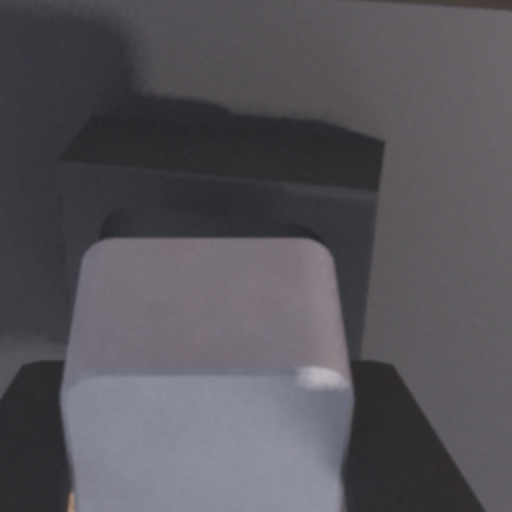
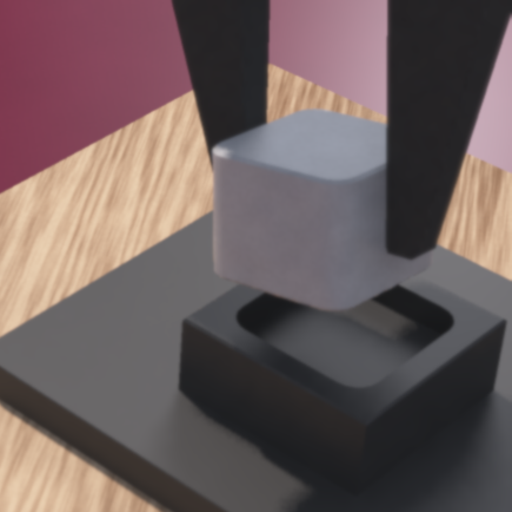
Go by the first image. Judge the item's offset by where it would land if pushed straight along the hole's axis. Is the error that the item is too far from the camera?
No

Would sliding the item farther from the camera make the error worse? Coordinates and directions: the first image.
No

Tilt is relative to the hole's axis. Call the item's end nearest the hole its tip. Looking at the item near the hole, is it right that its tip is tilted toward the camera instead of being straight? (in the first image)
Yes

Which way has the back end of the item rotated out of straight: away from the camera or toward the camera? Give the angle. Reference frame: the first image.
Away from the camera, 4°

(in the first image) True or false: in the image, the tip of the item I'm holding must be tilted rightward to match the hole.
True
